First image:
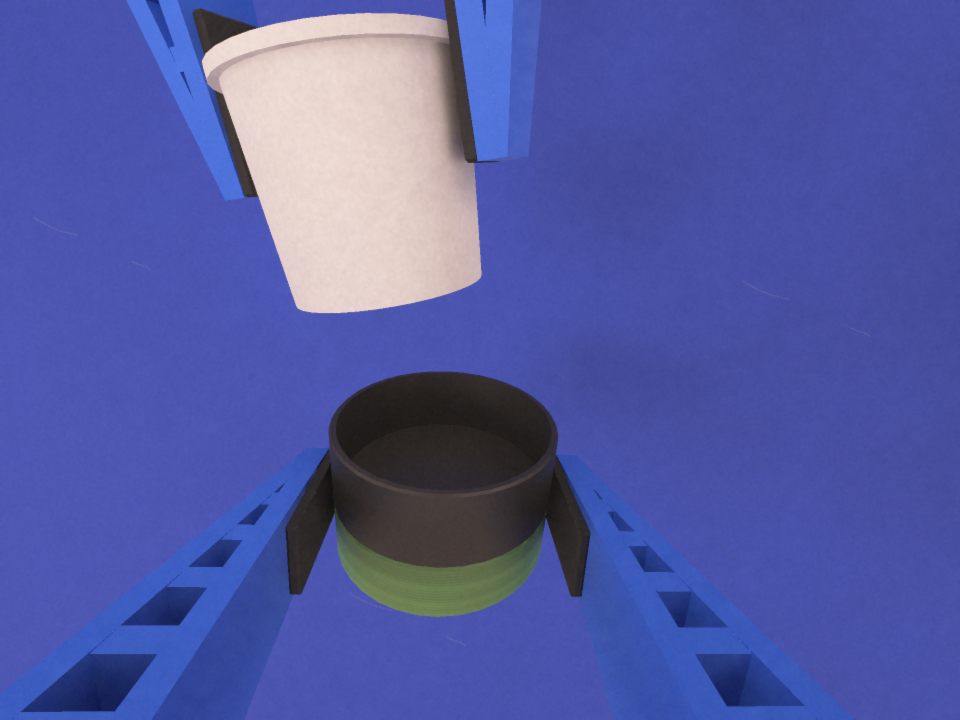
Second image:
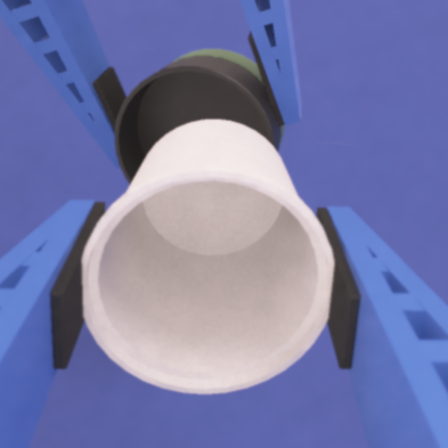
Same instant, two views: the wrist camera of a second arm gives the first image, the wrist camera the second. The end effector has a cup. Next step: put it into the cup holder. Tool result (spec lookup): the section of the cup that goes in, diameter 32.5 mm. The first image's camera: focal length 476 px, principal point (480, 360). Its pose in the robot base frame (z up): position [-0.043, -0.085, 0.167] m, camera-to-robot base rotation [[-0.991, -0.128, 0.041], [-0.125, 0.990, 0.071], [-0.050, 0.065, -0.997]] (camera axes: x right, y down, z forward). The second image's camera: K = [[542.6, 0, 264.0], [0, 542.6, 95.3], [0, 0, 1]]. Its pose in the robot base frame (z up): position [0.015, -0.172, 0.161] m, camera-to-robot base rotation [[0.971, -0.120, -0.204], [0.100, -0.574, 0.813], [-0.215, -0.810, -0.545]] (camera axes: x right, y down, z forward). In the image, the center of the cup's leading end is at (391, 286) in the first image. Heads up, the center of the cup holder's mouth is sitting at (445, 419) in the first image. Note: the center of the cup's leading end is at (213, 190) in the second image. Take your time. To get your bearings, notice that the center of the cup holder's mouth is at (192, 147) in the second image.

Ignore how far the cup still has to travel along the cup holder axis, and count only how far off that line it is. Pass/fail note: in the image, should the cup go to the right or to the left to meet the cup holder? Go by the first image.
To the right

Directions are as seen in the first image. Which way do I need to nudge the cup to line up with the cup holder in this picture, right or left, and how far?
Right, 10 mm

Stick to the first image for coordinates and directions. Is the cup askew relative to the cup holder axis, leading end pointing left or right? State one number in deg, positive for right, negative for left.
11

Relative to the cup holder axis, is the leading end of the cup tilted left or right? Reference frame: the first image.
Right

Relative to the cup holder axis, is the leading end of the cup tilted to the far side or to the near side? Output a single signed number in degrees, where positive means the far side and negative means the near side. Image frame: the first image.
-5

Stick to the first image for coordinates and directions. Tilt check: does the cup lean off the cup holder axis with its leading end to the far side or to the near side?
Near side

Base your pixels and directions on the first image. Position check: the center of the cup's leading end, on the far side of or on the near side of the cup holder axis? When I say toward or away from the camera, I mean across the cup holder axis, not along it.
Far side
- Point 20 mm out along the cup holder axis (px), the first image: (449, 322)
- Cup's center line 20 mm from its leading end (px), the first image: (367, 166)
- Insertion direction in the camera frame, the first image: [-0.06, 0.91, 0.41]
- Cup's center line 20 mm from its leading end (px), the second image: (211, 238)
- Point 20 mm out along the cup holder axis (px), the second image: (169, 177)
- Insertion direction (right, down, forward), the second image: [0.13, -0.25, 0.96]
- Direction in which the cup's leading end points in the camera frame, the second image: [-0.07, -0.27, 0.96]
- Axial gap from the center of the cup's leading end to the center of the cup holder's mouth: 25 mm
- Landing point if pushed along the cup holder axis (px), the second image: (235, 150)
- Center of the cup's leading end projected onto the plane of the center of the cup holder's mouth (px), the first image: (392, 408)
